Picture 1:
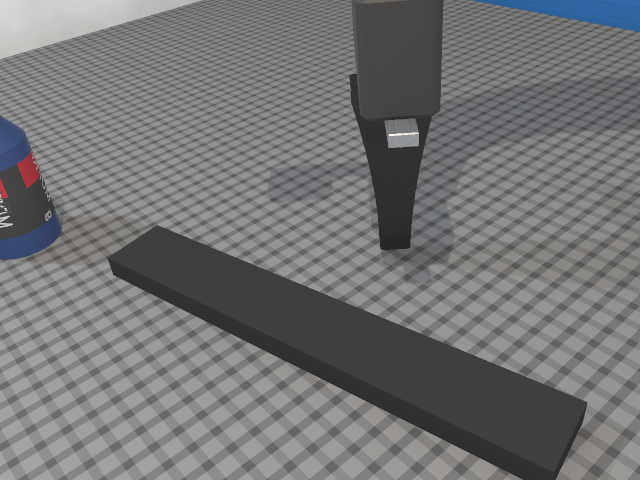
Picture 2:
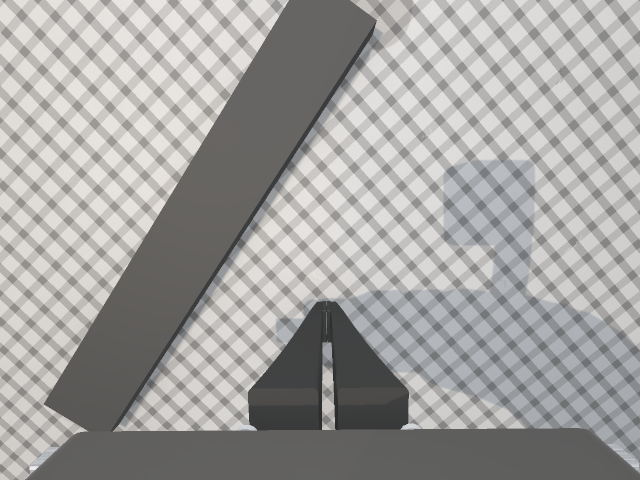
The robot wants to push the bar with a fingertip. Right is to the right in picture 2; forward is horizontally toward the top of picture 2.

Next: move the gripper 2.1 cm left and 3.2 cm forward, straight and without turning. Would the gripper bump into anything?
No.

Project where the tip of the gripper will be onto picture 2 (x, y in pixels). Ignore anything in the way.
[285, 256]

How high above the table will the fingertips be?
0.5 cm

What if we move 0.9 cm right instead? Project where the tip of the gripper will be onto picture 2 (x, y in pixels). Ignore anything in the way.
[342, 315]

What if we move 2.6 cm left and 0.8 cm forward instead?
[276, 301]

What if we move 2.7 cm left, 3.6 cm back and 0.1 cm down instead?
[276, 377]
